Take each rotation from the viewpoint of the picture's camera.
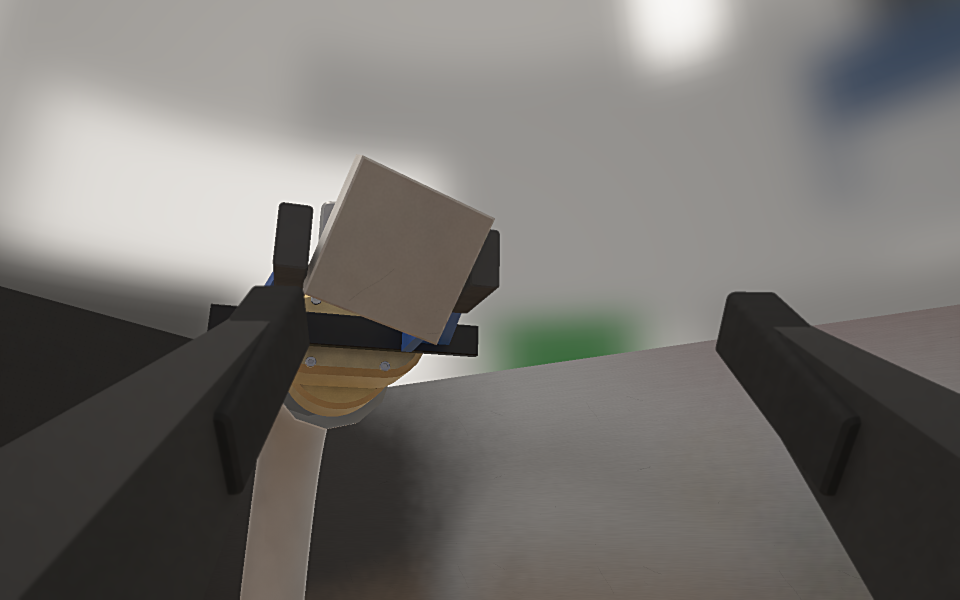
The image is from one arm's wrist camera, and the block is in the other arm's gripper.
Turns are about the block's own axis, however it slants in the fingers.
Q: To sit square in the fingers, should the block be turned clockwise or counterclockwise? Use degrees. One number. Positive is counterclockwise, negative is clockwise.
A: 17
